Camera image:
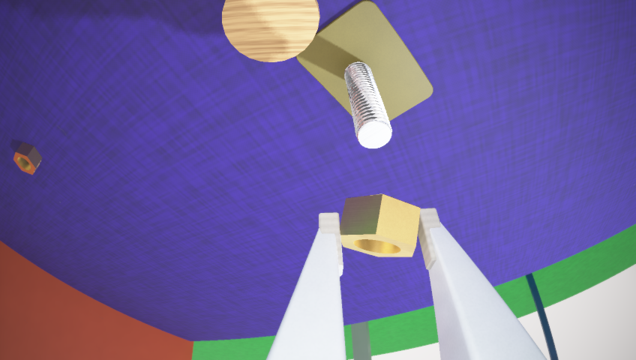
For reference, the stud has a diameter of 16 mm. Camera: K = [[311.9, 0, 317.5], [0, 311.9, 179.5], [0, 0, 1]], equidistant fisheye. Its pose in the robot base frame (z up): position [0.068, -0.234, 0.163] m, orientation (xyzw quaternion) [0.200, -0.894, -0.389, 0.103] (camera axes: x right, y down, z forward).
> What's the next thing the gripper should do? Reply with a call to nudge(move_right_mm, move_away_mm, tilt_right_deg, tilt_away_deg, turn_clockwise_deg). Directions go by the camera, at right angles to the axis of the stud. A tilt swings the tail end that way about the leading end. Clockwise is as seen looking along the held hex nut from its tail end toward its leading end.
nudge(3.2, -3.0, 19, -13, 0)

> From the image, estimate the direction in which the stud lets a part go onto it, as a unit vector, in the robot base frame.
[0.00, 0.00, -1.00]

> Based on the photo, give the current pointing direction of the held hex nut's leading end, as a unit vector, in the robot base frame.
[-0.10, -0.37, -0.92]

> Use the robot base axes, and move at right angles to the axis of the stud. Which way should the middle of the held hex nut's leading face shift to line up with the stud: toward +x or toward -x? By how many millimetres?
0 mm
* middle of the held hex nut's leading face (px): (383,210)
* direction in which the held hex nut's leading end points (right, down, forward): [0.23, -0.88, 0.41]
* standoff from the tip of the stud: 37 mm
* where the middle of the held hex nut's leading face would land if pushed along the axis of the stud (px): (368,142)
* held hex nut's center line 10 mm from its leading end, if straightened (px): (387,234)
